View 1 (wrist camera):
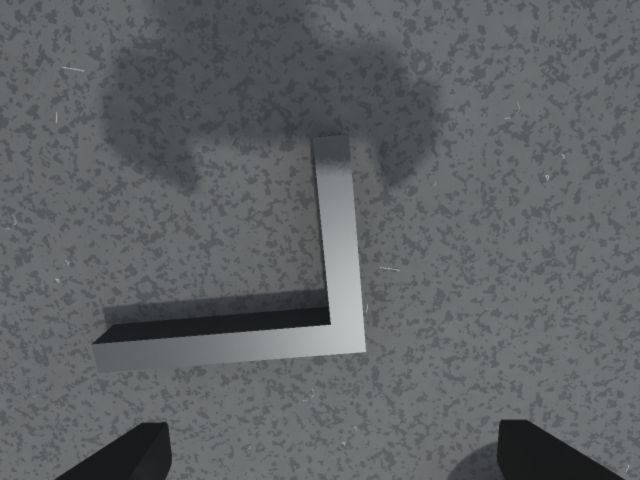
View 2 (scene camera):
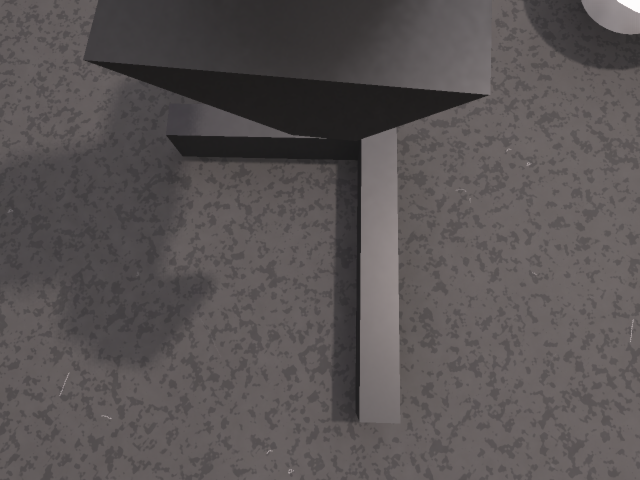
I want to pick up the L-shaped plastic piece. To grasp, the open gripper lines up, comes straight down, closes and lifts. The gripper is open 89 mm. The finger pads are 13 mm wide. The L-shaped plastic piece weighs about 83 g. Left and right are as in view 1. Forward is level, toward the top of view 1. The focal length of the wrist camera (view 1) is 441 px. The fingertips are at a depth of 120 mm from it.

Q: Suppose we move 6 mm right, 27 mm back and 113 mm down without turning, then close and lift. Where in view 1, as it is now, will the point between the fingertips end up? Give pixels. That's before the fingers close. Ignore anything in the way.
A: (340, 341)

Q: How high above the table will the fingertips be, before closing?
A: 12 mm

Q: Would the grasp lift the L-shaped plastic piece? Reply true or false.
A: false

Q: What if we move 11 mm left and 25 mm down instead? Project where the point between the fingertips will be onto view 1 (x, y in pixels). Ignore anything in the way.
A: (299, 389)
